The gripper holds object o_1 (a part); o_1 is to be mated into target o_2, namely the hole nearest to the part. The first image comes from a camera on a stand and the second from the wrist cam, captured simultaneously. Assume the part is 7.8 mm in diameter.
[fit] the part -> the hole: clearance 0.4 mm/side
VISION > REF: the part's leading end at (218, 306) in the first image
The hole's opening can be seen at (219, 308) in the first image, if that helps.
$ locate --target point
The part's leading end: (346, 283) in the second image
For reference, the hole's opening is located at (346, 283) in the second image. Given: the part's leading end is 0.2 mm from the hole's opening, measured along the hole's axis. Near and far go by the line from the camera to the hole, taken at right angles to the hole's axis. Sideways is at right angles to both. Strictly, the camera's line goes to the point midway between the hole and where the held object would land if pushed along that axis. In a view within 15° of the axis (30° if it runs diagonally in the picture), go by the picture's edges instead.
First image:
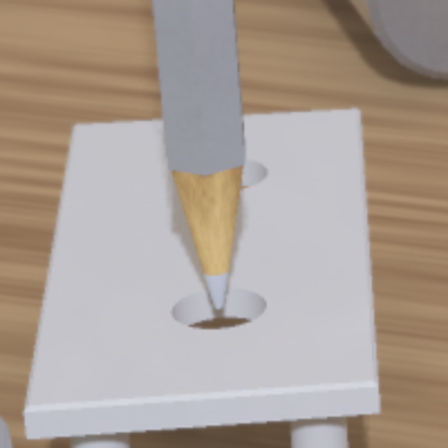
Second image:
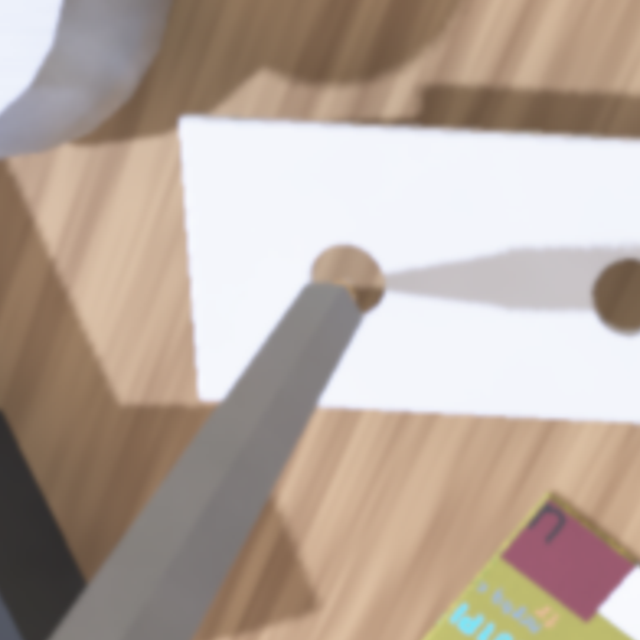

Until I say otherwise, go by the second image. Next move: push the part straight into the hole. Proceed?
Yes. It's lined up and straight, so push it straight in.
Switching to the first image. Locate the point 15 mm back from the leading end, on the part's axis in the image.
(206, 156)
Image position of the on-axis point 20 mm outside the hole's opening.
(202, 106)
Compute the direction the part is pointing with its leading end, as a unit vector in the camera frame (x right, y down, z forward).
[-0.01, 0.92, 0.39]
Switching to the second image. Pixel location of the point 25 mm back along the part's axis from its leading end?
(310, 342)
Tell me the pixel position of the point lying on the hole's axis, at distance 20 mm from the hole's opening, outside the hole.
(318, 329)
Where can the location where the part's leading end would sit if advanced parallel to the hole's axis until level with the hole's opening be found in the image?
(347, 283)
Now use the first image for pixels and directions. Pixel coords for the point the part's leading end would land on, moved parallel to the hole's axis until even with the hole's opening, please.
(219, 308)
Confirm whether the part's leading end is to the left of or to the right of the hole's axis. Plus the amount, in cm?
0.0 cm
